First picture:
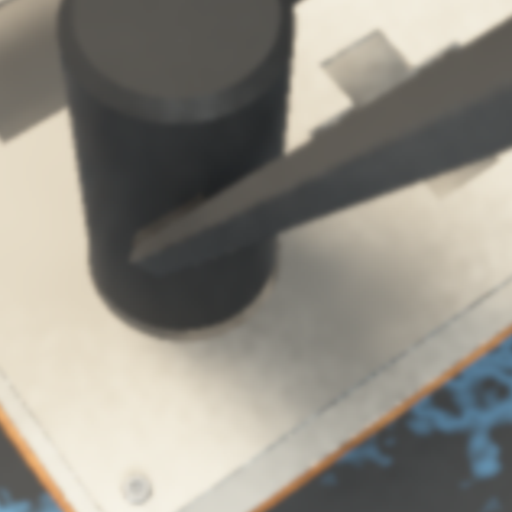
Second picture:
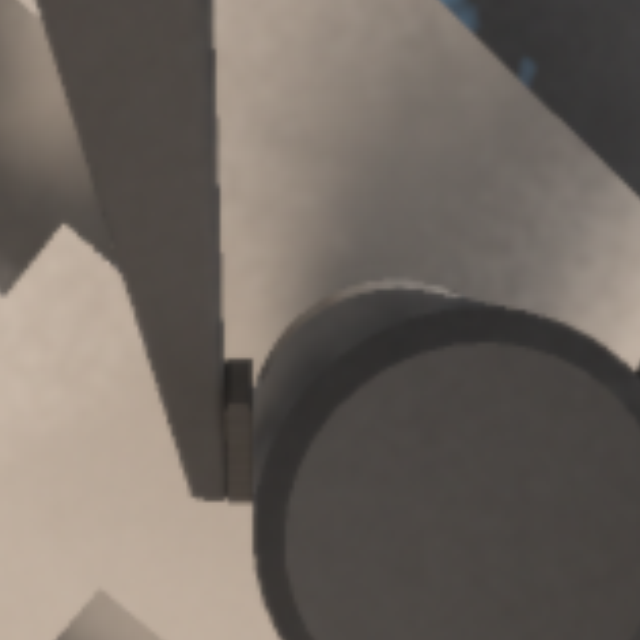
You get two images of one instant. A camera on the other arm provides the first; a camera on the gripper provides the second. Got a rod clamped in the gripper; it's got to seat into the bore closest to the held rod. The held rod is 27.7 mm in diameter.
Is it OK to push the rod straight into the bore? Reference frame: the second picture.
Yes. It's lined up and straight, so slide it straight in.

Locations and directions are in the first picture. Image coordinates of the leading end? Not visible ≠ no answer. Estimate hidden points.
x=183, y=252

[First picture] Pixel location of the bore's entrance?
x=184, y=253

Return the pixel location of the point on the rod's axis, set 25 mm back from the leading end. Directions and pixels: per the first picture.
x=181, y=167

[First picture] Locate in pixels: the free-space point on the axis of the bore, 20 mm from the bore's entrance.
x=183, y=187

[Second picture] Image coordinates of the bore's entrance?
x=391, y=429

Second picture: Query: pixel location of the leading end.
x=392, y=431

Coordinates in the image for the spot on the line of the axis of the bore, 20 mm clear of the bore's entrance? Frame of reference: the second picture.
x=412, y=453

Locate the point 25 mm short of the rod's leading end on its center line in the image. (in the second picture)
x=417, y=465

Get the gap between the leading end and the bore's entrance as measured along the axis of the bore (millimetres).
0

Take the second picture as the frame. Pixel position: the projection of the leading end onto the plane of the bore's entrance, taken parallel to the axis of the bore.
x=391, y=431

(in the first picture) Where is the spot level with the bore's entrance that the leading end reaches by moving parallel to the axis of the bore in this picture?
x=183, y=253
